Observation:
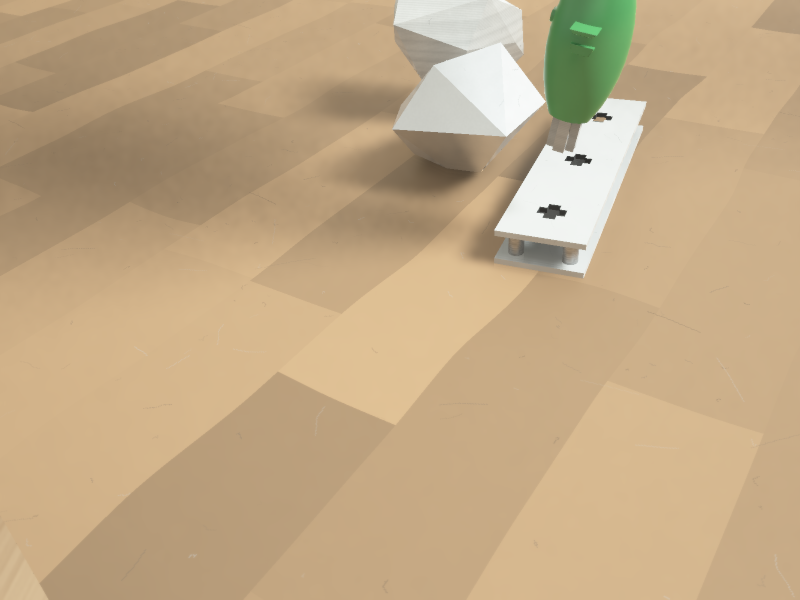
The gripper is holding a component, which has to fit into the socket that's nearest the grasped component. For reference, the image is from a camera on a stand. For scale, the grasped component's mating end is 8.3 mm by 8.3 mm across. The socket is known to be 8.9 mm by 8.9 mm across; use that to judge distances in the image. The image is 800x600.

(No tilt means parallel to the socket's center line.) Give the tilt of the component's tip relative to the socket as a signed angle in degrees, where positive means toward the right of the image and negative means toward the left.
-10°

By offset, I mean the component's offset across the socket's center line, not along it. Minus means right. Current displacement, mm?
-1 mm

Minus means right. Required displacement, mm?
1 mm
